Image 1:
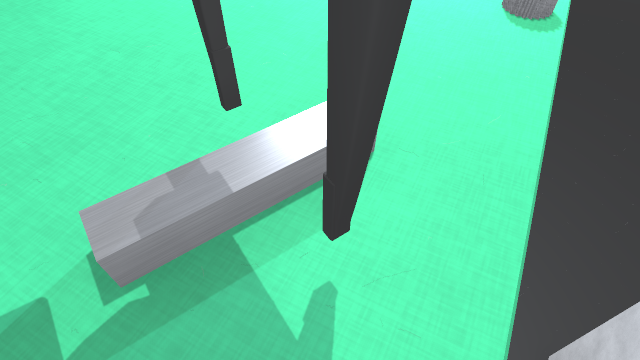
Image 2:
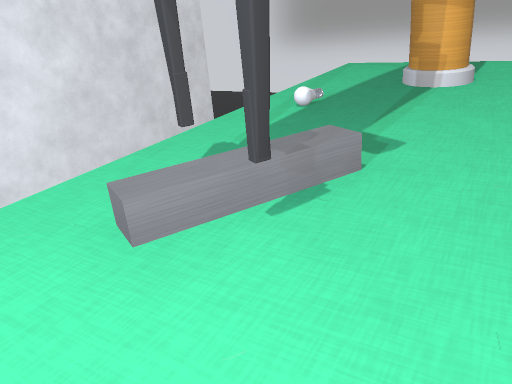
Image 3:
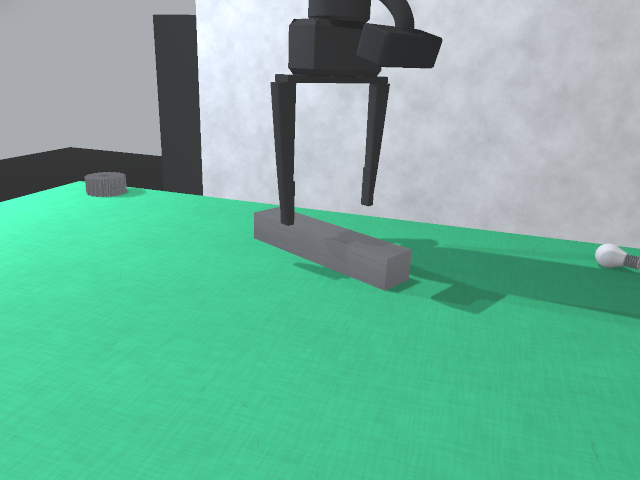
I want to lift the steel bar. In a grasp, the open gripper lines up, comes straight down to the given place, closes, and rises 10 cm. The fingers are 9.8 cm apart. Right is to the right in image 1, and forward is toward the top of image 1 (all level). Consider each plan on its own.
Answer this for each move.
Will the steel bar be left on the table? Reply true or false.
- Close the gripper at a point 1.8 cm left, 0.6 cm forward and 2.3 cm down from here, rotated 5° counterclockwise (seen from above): false
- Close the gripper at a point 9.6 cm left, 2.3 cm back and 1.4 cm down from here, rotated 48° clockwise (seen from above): true
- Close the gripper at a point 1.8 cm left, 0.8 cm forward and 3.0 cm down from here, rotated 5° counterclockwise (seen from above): false
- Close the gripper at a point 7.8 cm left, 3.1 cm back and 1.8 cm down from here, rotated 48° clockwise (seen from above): true
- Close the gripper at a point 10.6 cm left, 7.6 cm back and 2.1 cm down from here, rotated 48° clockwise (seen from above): true
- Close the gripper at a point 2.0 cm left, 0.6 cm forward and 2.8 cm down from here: false
